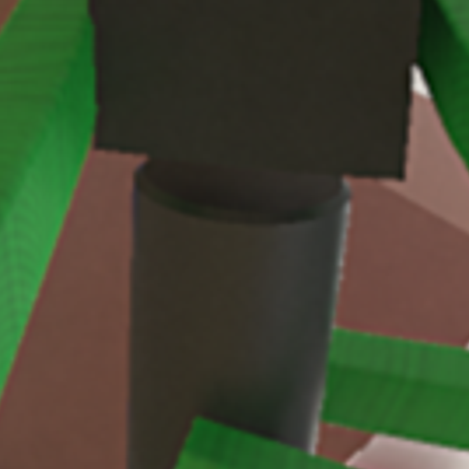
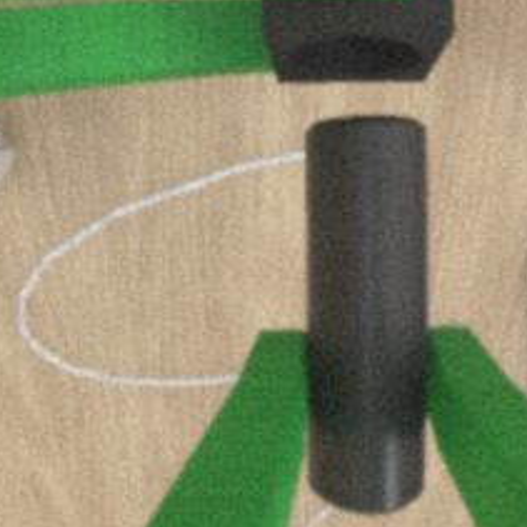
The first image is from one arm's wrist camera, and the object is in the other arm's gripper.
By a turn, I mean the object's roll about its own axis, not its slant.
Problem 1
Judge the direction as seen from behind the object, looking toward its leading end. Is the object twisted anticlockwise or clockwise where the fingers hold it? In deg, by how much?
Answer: Clockwise, 5 deg
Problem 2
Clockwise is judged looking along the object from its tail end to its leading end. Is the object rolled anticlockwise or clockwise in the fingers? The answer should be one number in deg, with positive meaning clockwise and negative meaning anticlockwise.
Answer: 5
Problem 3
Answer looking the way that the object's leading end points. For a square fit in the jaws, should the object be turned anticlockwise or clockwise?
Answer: Anticlockwise
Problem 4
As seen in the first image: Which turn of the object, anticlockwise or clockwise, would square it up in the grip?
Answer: Clockwise
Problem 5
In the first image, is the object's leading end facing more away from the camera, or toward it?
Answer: Toward
